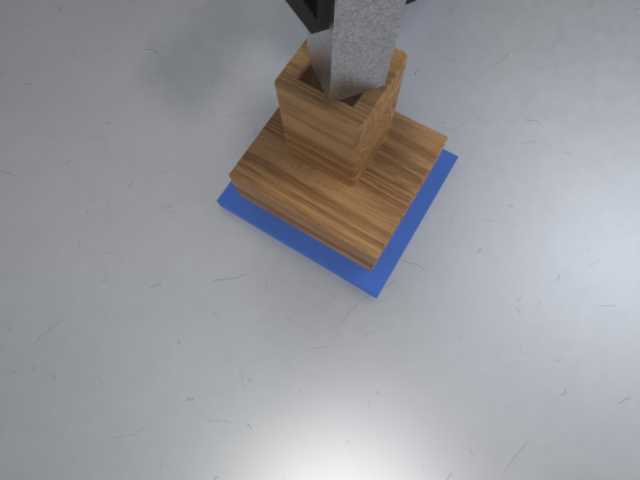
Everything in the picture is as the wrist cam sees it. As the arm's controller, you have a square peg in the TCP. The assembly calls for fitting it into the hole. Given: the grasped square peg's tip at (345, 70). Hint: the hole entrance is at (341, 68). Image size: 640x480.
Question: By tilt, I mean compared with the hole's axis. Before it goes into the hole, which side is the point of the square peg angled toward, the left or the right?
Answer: It's angled toward the left.
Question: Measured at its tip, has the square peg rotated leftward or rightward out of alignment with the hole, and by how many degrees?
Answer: Leftward, 2°
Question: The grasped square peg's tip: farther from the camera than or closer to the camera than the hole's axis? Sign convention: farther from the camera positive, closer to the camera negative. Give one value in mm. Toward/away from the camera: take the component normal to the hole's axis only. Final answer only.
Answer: -3.0
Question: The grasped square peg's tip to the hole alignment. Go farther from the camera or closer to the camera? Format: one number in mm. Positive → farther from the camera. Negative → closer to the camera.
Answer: 3.0
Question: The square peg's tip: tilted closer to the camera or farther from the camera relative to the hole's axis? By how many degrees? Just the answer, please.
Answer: farther, 1°
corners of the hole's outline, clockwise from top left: (330, 34), (383, 59), (352, 105), (298, 78)
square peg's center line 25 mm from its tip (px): (352, 7)
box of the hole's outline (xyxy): [298, 34, 383, 105]
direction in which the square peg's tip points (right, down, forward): [-0.01, 0.27, 0.96]
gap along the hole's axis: 2.8 mm
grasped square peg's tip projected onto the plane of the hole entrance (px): (345, 76)
